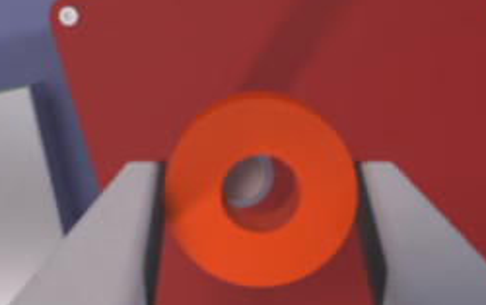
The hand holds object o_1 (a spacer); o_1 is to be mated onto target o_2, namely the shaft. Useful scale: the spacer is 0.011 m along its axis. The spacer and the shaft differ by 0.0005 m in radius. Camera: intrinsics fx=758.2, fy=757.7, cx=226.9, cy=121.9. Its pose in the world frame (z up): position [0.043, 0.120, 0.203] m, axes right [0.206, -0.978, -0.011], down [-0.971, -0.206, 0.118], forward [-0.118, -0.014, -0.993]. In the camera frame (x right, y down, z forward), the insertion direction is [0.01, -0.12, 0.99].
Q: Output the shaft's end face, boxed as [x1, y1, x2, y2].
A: [215, 152, 264, 200]

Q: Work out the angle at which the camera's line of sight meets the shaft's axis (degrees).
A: 11

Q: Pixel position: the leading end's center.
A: [258, 178]

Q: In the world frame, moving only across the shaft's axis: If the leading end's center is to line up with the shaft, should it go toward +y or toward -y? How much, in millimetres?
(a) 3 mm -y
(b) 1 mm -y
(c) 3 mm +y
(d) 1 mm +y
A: c

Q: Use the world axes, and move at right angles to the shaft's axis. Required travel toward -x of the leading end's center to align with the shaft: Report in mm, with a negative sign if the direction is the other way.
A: +1

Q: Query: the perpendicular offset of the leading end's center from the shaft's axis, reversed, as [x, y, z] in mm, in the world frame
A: [-0.6, 3.0, 0.0]

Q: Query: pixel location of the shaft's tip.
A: [239, 176]

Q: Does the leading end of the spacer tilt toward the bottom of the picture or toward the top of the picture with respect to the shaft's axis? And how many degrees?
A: 1 degree up

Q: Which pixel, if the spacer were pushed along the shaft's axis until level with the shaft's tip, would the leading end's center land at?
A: [258, 176]

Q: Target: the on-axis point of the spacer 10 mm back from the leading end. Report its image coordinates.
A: [260, 193]

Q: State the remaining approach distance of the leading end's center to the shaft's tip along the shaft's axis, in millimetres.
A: Hard to tell from nearly end-on: probably 0 to 7 mm. A look from the side would settle it.

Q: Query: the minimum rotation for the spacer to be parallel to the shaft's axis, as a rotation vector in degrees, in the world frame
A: [0, 1, 0]

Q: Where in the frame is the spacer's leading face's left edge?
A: [170, 178]

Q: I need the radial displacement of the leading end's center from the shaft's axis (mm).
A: 3
